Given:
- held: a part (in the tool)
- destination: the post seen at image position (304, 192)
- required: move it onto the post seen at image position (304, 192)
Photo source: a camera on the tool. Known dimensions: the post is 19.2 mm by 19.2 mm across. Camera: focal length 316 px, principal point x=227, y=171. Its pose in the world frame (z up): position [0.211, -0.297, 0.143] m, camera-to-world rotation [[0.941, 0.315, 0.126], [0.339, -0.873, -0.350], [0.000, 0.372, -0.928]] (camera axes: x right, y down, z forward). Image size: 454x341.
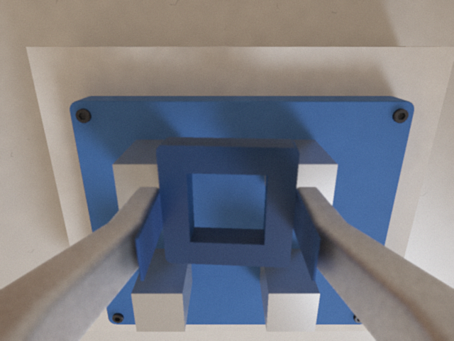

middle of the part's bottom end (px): x=228, y=197
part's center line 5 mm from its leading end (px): x=227, y=205
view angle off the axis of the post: 28.8°
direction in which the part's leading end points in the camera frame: [0.06, -0.37, 0.93]
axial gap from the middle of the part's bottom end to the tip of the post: 10 mm
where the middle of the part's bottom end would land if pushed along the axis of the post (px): x=228, y=182
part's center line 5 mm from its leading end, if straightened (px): x=228, y=205
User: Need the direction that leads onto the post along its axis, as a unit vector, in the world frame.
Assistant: [0.00, 0.00, -1.00]
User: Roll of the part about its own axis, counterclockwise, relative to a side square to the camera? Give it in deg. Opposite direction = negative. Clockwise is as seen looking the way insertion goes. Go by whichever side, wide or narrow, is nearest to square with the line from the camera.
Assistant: 6.7
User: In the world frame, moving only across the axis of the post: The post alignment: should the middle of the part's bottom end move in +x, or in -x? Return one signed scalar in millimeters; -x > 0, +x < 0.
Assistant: -24
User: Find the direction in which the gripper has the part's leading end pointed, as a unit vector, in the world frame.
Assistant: [0.06, 0.02, -1.00]
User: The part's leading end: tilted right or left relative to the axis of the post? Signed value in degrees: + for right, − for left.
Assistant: 3.5
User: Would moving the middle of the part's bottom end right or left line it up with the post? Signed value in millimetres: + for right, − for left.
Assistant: 23
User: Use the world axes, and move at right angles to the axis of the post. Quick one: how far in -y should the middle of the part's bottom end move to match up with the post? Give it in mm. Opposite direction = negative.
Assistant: -5
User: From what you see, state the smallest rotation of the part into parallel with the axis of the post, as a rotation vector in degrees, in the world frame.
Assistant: [-1, 3, 0]
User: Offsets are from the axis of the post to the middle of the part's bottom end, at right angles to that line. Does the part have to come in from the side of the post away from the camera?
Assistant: No
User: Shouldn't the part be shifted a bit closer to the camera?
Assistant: No
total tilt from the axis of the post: 3.6°
